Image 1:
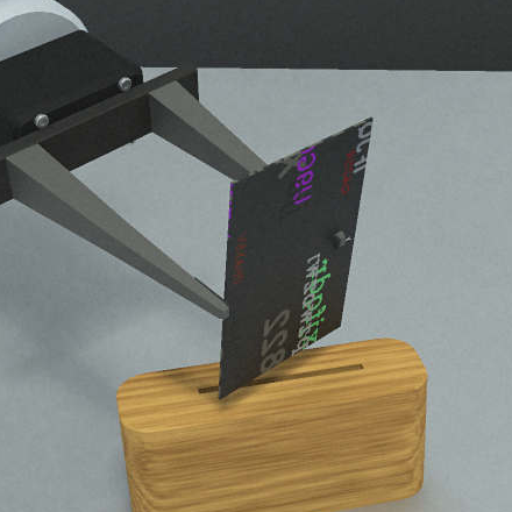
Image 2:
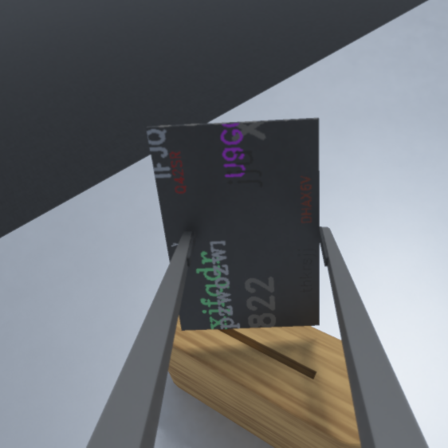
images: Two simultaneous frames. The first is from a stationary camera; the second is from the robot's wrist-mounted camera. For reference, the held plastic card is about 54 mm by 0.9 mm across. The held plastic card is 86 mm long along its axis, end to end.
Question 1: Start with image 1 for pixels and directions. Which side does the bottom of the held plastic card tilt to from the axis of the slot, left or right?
left

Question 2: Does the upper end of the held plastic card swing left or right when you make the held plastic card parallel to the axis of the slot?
left

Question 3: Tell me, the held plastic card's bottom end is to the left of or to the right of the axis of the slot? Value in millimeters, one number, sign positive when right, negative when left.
0

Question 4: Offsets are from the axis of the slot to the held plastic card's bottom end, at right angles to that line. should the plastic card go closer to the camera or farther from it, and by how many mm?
farther from the camera, 2 mm

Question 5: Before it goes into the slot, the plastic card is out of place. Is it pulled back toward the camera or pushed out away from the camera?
Pulled back

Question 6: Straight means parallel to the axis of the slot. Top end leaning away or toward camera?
toward

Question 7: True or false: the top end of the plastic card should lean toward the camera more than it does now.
False

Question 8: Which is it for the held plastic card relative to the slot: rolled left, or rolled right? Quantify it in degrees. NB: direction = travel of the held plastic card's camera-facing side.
right, 31°

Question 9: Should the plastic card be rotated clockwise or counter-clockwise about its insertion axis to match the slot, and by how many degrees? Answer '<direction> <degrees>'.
clockwise 31
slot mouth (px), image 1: (281, 378)
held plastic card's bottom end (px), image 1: (281, 361)
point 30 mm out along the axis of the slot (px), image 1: (278, 302)
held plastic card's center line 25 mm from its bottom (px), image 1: (287, 306)
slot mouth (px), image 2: (250, 342)
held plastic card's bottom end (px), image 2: (250, 327)
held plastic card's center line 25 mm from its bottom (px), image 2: (245, 277)
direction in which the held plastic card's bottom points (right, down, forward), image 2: [0.06, 0.91, 0.40]
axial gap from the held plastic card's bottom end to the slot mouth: 8 mm
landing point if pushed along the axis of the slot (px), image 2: (252, 338)
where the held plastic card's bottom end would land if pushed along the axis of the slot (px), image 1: (282, 381)

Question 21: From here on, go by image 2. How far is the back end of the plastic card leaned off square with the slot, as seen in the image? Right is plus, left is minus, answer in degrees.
5°

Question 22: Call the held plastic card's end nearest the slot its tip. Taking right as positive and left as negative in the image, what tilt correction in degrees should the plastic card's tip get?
5°

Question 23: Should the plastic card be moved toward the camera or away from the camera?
toward the camera
